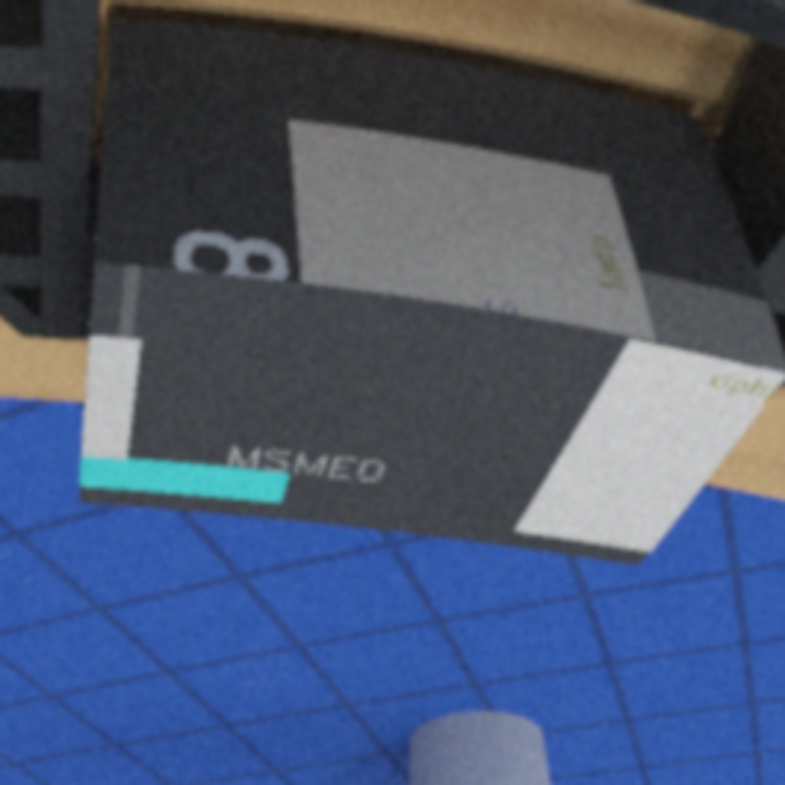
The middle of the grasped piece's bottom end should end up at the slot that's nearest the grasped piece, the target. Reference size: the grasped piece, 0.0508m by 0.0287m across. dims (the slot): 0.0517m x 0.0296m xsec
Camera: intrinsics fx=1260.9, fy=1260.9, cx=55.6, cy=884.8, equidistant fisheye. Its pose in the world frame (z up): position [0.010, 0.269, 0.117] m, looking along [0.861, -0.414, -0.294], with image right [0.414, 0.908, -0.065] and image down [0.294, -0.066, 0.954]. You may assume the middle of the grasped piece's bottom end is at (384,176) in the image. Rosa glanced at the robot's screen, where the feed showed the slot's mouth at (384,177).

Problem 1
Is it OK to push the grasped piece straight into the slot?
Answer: Yes. It's lined up and straight, so slide it straight in.

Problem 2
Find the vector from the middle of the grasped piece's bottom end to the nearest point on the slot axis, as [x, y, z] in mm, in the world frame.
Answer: [0.2, -0.1, 0.0]

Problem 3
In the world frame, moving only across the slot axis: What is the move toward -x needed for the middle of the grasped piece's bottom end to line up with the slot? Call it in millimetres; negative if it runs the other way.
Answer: 0

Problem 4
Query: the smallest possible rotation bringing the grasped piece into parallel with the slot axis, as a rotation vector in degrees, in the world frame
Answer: [0, 0, 0]

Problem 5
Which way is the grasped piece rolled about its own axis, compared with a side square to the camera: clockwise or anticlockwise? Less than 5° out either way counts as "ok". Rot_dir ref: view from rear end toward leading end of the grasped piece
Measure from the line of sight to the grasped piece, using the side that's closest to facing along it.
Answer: clockwise

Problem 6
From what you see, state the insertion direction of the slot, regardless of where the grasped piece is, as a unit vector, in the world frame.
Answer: [0.00, 0.00, -1.00]

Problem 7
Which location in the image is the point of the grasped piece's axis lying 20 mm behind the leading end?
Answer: (406,333)

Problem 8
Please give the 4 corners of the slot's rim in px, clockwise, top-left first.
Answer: (106,14), (702,115), (591,325), (90,259)

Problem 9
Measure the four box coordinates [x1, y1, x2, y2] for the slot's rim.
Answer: [90, 14, 702, 325]

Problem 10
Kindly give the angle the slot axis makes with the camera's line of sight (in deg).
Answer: 41

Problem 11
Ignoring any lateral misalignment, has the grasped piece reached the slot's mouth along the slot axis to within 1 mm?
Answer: yes

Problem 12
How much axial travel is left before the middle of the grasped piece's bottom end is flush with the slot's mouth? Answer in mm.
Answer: 0 mm

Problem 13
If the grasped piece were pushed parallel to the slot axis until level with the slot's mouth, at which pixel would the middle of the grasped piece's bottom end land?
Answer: (384,175)

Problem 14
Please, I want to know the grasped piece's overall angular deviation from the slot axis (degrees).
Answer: 0
